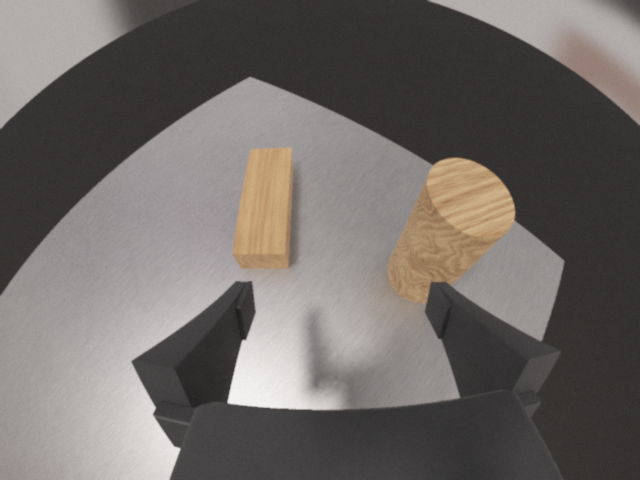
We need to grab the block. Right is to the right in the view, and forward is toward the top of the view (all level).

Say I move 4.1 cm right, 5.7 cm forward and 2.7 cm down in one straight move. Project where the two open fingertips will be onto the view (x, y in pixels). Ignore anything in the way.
[336, 223] and [454, 226]

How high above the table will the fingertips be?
6.8 cm

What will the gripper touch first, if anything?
The cylinder
